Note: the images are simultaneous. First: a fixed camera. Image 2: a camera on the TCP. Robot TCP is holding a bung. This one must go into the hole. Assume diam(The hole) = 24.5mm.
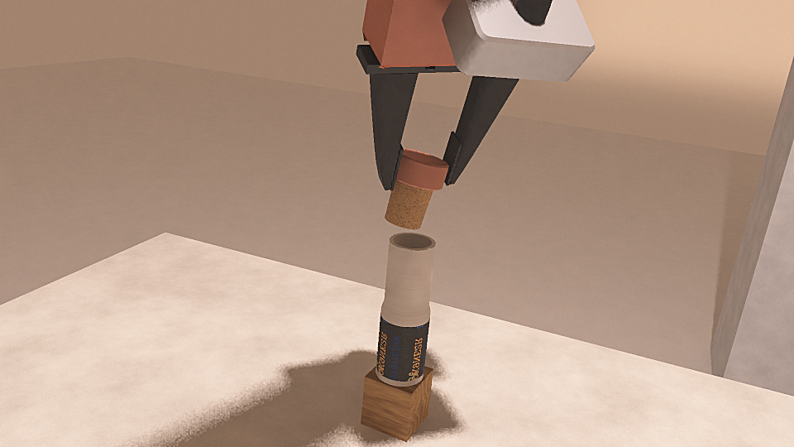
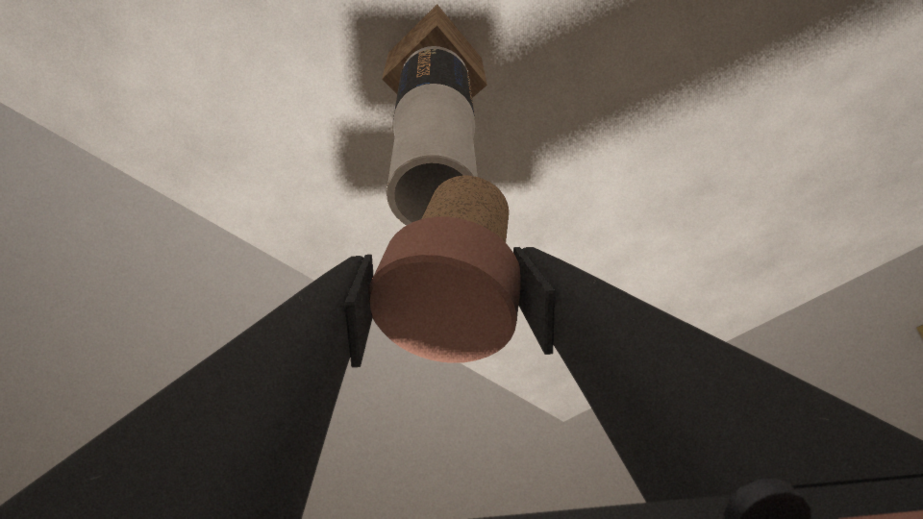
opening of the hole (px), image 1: (412, 240)
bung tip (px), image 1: (402, 222)
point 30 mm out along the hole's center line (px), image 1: (417, 195)
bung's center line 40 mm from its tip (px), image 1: (421, 159)
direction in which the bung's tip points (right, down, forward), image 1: [-0.28, 0.92, 0.28]
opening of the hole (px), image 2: (433, 197)
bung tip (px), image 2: (469, 210)
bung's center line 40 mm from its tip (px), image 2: (441, 311)
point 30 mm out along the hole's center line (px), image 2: (432, 259)
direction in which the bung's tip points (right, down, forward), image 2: [0.17, -0.64, 0.75]
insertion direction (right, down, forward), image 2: [-0.04, -0.66, 0.75]
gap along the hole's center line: 15.3 mm
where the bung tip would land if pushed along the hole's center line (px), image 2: (467, 181)
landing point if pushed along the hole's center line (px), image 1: (400, 245)

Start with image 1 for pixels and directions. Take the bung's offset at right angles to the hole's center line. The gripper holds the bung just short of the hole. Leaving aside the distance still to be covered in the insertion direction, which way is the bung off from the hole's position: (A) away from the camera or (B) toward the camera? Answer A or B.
B

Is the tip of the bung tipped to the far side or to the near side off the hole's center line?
near side

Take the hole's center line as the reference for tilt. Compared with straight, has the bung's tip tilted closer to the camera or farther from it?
Closer to the camera.

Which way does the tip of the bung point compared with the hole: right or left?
Left

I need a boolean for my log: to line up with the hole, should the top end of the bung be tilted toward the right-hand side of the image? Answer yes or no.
no

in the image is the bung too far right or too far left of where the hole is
too far left

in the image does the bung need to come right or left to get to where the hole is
right
